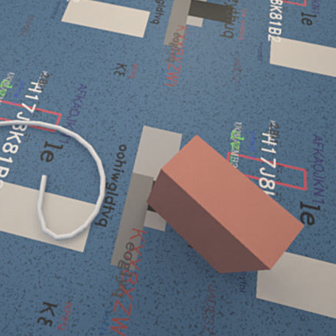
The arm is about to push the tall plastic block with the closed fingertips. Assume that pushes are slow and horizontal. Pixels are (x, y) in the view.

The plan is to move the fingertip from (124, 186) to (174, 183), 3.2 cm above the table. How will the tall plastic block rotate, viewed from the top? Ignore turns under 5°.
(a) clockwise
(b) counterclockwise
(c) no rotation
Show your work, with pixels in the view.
In the view, it goes mostly right.
The center of mass is at (209, 211).
The push's line passes above the center of mass.
Pushing right, above the center of mass, turns it clockwise.
Answer: a
